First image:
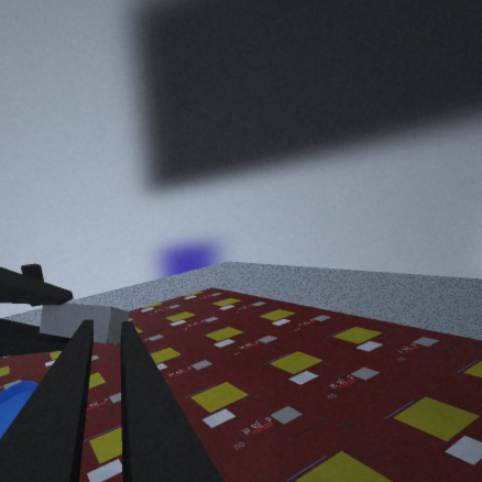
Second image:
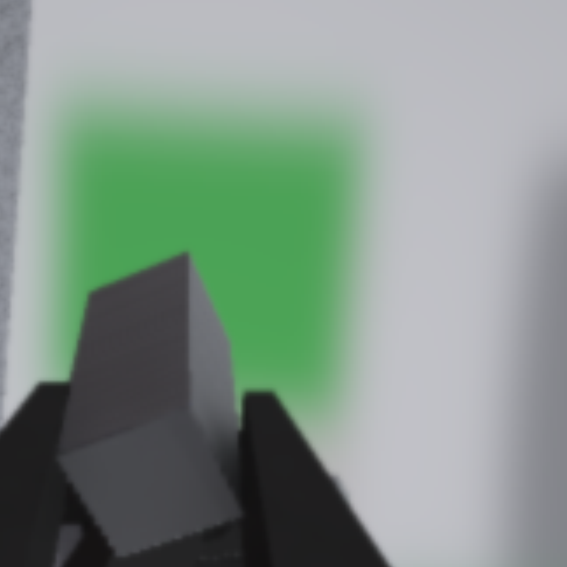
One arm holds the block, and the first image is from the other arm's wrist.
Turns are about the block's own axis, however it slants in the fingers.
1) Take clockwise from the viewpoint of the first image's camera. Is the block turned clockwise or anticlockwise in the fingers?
Clockwise
